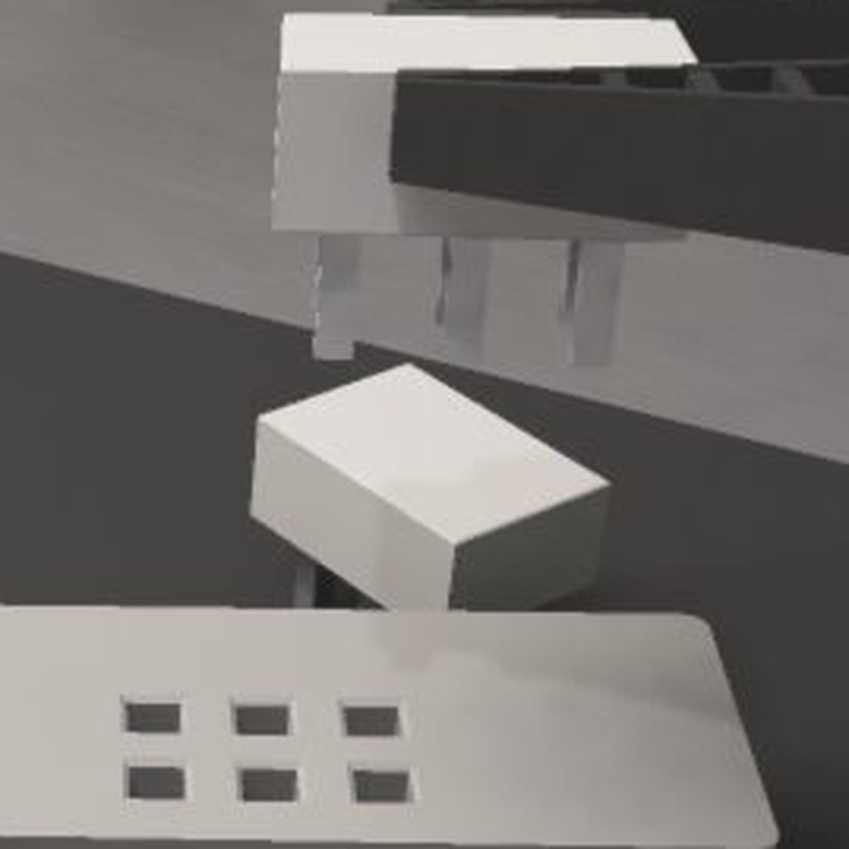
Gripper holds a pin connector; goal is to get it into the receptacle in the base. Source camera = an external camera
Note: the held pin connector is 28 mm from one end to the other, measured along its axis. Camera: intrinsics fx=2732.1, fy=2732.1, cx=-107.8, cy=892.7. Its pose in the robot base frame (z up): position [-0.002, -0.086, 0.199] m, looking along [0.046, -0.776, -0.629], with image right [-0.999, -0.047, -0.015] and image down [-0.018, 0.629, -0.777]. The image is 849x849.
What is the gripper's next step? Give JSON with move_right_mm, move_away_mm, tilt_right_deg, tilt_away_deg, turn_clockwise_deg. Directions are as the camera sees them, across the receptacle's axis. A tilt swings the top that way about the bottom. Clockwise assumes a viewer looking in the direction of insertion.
{"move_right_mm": -14.7, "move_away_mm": -3.1, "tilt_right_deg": 2, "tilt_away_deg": -10, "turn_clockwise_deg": -5}
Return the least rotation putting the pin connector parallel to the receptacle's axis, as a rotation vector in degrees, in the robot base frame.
[-10, 0, 0]
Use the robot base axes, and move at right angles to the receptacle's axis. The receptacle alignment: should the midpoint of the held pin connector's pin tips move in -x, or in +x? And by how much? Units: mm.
15.0 mm +x
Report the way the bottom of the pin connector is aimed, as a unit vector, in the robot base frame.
[0.00, 0.18, -0.98]
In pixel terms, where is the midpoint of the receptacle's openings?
(267, 747)
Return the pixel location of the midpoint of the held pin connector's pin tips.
(457, 338)
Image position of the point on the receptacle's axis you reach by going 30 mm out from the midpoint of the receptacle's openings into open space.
(288, 507)
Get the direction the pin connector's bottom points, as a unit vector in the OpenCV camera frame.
[0.01, 0.88, 0.48]
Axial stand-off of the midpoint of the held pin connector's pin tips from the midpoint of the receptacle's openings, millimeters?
48.4 mm
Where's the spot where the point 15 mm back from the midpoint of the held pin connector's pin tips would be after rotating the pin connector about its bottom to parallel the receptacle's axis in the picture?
(476, 194)
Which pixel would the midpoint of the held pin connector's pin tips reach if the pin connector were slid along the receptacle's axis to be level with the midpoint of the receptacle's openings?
(405, 743)
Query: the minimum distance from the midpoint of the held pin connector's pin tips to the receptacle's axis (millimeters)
15.0
